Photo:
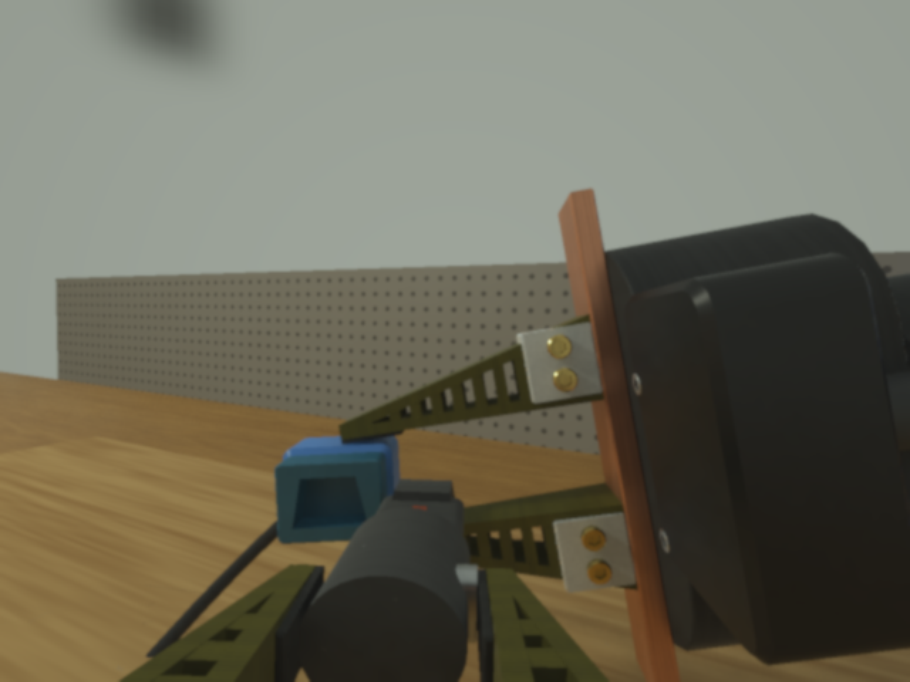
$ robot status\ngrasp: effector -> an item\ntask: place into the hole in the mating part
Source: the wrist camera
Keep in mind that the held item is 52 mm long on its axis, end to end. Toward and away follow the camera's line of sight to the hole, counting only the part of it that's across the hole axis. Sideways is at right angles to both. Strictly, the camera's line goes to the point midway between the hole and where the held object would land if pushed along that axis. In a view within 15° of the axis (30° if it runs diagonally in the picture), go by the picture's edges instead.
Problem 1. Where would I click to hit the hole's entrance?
(328, 502)

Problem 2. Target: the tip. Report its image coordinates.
(426, 499)

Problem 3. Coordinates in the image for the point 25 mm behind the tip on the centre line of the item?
(411, 548)

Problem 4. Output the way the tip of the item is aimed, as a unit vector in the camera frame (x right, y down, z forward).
[0.04, -0.01, 1.00]

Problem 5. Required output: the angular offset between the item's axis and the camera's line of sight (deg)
20

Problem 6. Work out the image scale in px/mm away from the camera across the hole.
4.2

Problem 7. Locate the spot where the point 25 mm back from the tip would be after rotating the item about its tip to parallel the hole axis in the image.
(417, 547)

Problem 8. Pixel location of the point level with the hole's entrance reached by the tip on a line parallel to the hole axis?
(427, 495)

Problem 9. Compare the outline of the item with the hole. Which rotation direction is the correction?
Counterclockwise

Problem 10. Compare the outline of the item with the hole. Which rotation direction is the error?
Clockwise

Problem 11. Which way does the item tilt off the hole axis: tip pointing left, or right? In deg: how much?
2° right

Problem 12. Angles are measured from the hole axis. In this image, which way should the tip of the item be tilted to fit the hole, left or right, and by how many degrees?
Left, 2 degrees

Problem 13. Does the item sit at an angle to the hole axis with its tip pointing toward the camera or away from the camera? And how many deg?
1° toward

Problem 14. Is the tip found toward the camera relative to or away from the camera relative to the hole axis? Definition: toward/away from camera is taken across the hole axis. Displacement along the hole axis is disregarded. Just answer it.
Toward

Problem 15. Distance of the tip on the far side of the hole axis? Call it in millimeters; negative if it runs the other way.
-11.5
